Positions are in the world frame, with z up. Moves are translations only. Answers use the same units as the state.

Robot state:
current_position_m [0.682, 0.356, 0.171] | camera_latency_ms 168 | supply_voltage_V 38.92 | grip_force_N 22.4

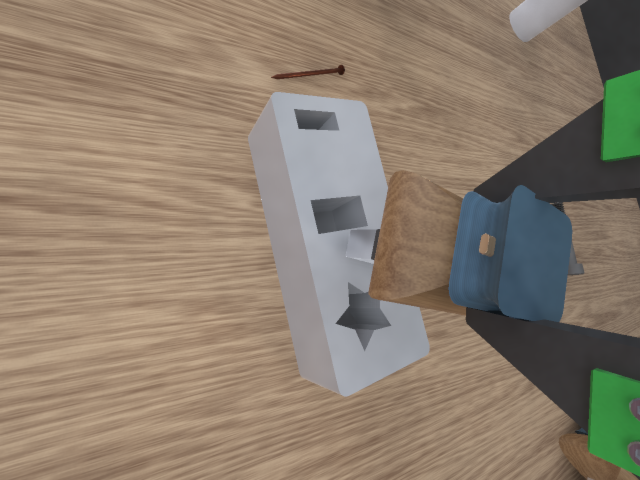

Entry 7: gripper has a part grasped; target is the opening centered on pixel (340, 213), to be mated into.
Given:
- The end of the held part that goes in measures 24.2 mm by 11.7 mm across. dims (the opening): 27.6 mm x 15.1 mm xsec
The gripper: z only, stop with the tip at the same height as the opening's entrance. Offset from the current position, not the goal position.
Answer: [0.000, 0.000, -0.003]
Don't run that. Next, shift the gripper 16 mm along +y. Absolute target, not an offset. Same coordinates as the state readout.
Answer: [0.682, 0.372, 0.171]
